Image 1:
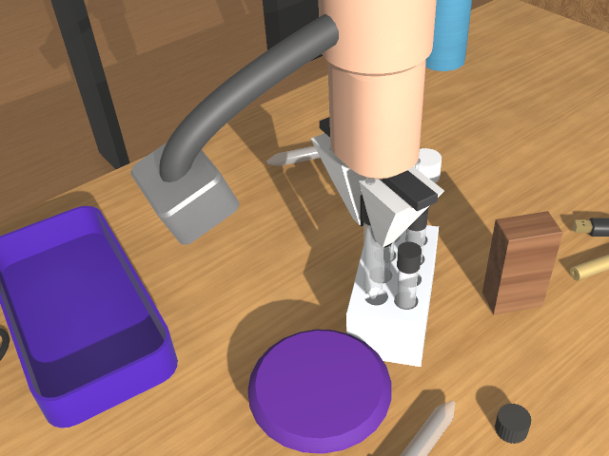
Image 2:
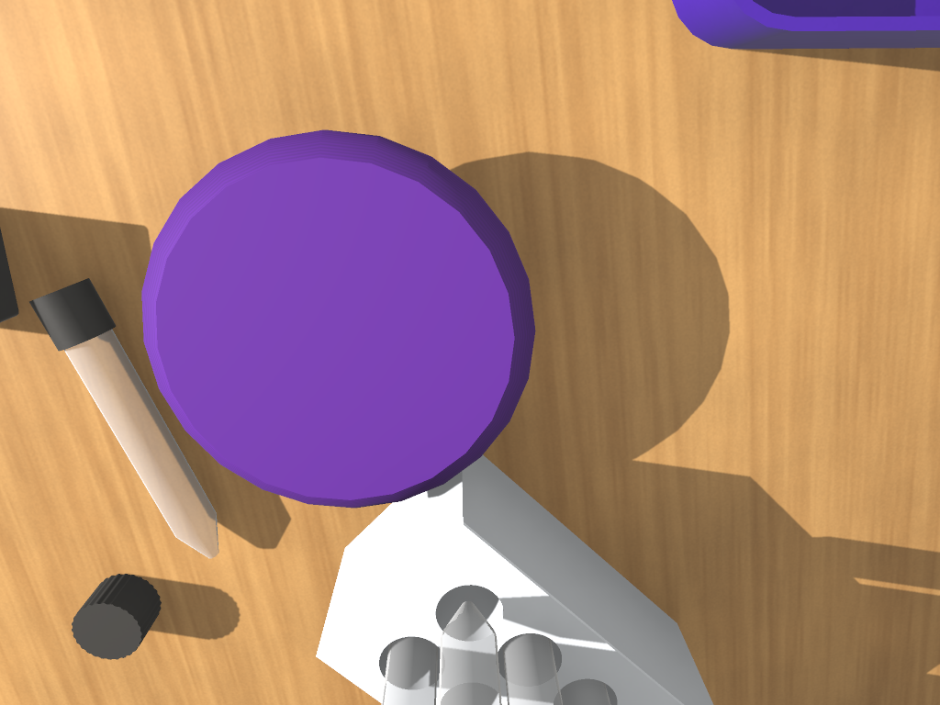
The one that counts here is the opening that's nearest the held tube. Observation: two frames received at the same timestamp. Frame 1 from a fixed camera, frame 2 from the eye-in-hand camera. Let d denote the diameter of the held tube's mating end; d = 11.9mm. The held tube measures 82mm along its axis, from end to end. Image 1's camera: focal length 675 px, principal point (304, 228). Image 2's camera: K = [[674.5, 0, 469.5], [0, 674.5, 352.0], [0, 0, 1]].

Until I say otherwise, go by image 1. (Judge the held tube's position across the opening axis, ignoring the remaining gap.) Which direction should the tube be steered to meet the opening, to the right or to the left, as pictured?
It should be steered to the right.
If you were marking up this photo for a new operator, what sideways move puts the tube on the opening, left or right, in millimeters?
Right, 2.1 mm
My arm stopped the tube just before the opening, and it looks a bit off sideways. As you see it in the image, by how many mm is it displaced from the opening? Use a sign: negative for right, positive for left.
+2.1 mm
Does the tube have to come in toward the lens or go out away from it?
out
